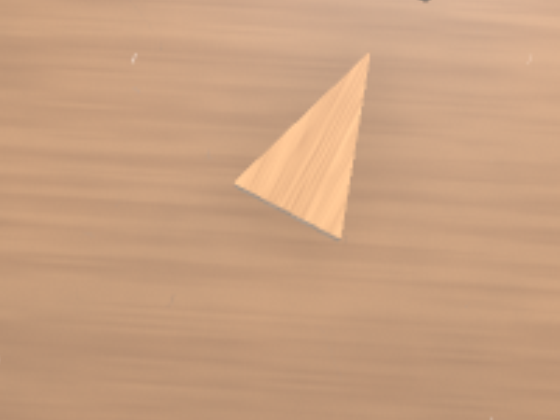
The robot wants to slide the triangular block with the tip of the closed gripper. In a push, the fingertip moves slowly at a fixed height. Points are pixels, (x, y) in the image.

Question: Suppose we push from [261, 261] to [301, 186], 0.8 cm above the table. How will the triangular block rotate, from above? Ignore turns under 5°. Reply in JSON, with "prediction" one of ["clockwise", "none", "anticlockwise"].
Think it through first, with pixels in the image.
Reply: In the image, it goes mostly up.
The center of mass is at [314, 159].
The push's line passes through the center of mass.
Pushing up, through the center of mass, slides it with almost no turn.
Answer: {"prediction": "none"}
